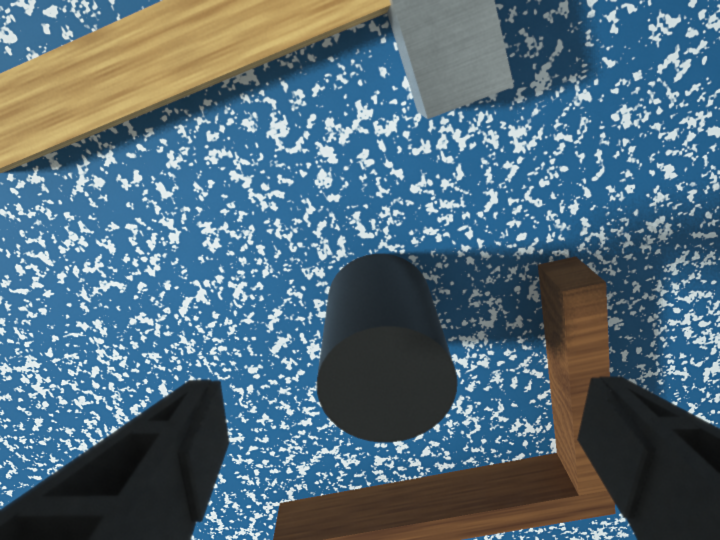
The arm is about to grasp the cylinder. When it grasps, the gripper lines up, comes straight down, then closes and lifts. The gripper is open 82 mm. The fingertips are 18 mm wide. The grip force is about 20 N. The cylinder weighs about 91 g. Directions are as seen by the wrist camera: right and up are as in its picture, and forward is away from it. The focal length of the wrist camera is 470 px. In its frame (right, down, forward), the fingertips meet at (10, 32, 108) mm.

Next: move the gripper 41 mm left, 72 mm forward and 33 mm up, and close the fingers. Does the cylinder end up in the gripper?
No

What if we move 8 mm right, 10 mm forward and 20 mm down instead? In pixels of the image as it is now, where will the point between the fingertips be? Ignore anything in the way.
(433, 477)

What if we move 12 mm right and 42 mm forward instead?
(429, 370)
